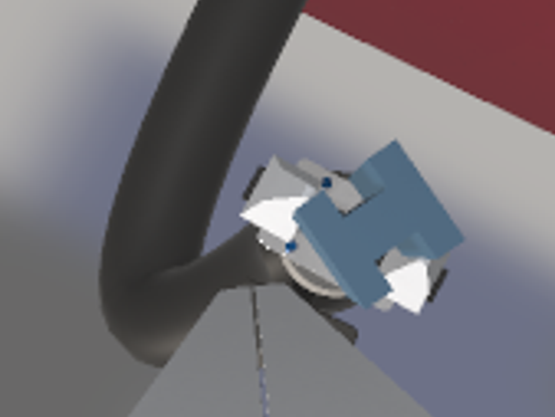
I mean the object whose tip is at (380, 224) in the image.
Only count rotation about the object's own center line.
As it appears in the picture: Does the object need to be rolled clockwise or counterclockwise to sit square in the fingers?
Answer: counterclockwise
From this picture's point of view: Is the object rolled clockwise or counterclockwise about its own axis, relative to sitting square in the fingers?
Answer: clockwise
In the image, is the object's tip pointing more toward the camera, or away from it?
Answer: toward
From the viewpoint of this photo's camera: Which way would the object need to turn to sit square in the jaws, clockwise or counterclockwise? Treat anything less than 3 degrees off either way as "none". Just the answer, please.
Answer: counterclockwise
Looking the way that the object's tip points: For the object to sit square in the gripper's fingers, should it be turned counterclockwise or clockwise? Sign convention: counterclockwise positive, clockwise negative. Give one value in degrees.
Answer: -26
